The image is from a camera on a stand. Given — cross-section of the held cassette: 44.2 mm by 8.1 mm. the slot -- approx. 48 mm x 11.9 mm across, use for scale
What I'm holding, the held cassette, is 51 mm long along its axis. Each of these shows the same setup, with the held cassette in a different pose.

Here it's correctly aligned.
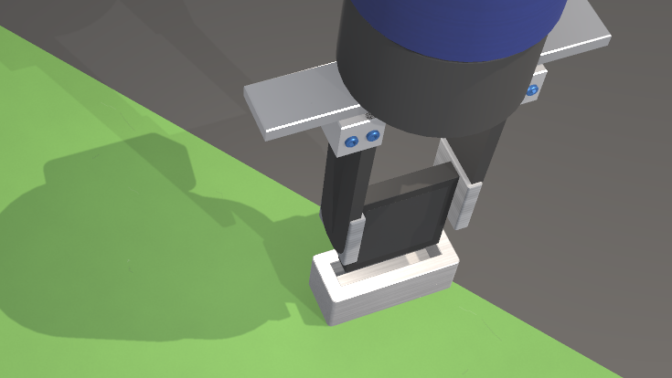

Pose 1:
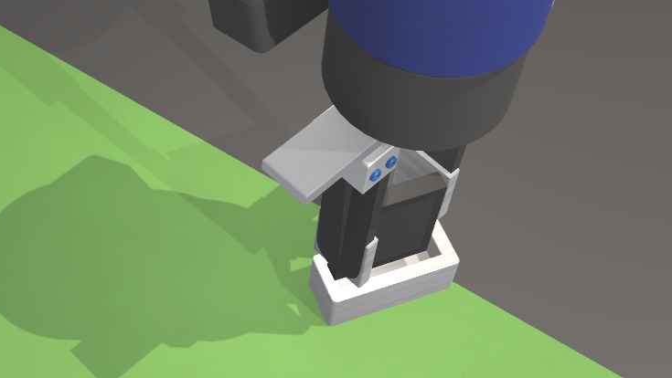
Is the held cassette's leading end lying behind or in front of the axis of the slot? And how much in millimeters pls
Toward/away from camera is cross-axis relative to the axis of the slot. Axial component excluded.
1.1 mm in front
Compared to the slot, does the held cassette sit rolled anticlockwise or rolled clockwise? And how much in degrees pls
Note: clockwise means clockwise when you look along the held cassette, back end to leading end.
1° anticlockwise
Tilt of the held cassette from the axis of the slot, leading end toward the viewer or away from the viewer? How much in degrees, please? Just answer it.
1° away

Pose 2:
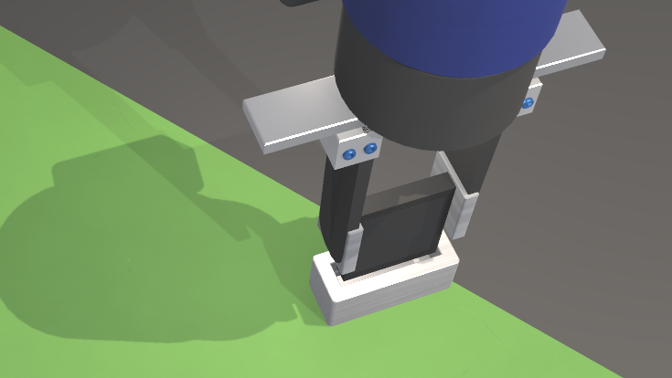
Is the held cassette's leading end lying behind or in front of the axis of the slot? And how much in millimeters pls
0.5 mm in front
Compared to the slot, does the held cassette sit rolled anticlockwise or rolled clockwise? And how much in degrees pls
0°
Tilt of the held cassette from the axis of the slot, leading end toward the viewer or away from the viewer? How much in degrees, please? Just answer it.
0°

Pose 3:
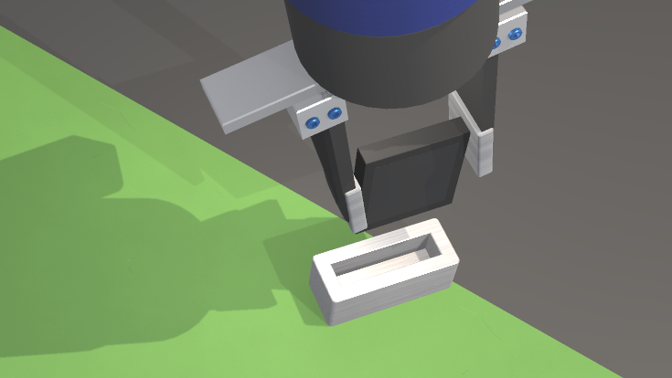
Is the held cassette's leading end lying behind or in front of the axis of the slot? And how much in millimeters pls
6.3 mm behind
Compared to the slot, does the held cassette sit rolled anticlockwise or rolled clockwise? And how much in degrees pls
0°
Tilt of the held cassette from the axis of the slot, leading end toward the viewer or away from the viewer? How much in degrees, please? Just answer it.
1° away

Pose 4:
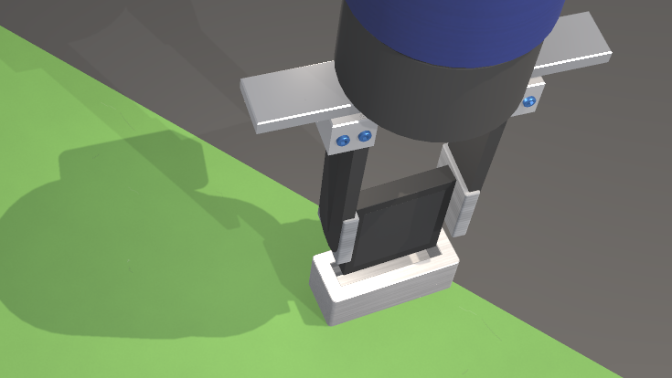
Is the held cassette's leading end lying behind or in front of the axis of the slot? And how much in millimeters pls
0.8 mm behind
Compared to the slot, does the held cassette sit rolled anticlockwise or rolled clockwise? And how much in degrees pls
0°
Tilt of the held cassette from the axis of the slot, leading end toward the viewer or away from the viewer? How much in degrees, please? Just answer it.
0°

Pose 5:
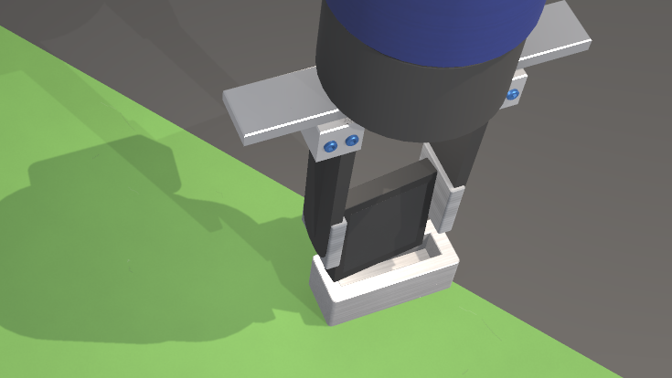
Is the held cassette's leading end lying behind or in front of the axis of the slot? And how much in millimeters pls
4.0 mm in front
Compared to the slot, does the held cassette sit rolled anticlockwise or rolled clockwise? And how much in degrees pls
6° anticlockwise
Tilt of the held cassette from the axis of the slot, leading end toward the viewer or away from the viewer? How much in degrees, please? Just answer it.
3° toward

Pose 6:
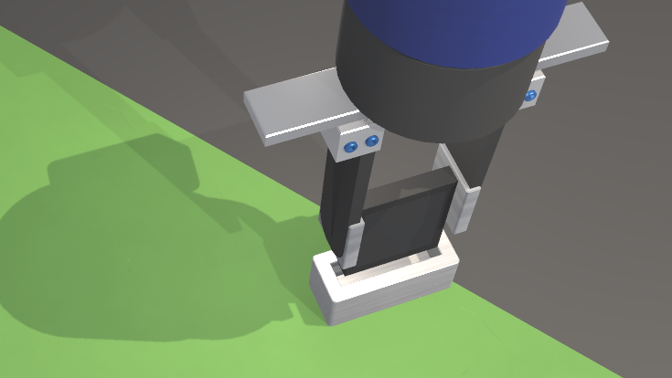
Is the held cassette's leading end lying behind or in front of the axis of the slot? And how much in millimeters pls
0.1 mm in front
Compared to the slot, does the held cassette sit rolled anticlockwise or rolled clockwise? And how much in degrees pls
0°
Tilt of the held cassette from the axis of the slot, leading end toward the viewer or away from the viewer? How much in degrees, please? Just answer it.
0°

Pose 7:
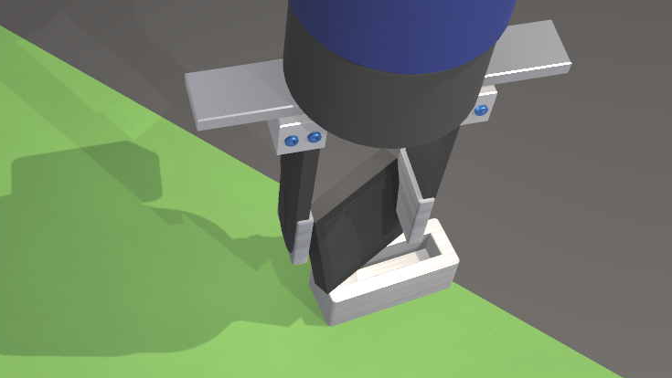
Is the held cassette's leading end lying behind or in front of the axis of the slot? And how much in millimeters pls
8.7 mm in front
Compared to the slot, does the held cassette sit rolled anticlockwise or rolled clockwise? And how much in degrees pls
20° anticlockwise
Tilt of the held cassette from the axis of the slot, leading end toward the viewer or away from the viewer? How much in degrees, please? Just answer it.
1° toward
